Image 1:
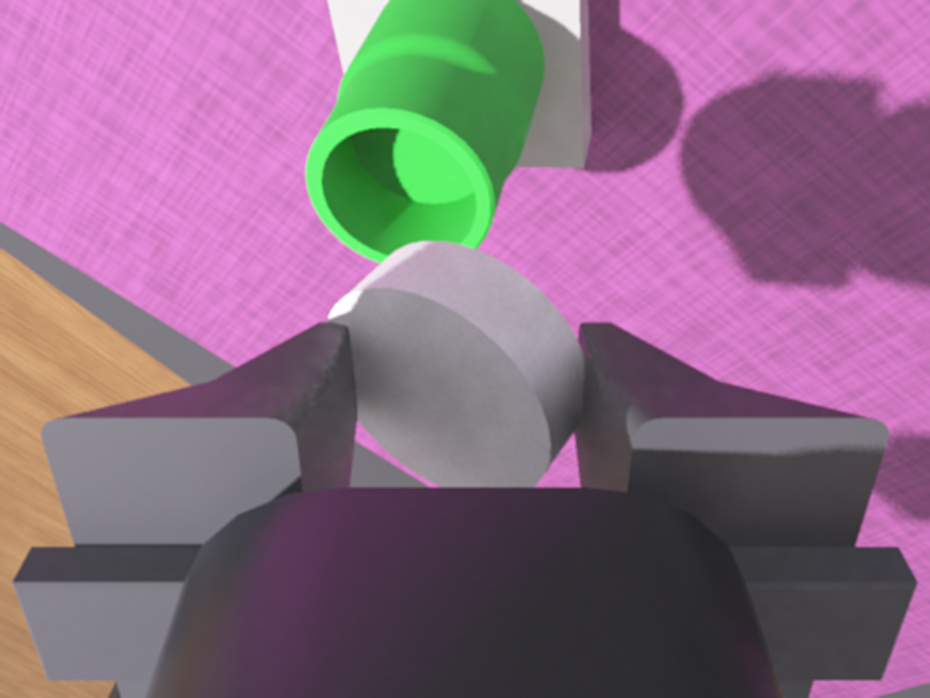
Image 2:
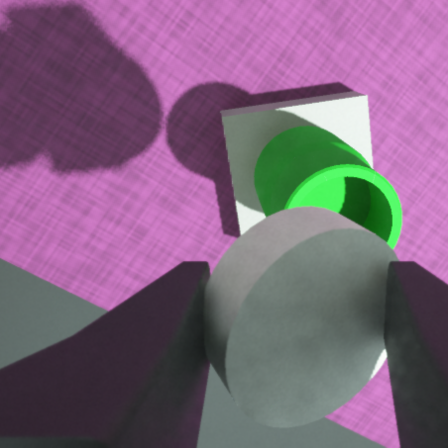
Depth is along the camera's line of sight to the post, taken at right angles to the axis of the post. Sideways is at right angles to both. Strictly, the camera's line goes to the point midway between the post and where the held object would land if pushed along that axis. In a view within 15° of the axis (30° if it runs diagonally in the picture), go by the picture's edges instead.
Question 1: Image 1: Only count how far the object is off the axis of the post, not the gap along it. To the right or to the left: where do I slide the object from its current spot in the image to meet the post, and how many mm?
To the left, 20.4 mm
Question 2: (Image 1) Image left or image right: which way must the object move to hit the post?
Image left
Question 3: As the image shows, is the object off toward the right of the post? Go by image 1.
Yes
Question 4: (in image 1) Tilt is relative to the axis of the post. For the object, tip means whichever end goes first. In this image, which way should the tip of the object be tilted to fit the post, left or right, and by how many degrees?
Left, 19 degrees
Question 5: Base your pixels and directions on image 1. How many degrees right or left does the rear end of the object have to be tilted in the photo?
19° right.
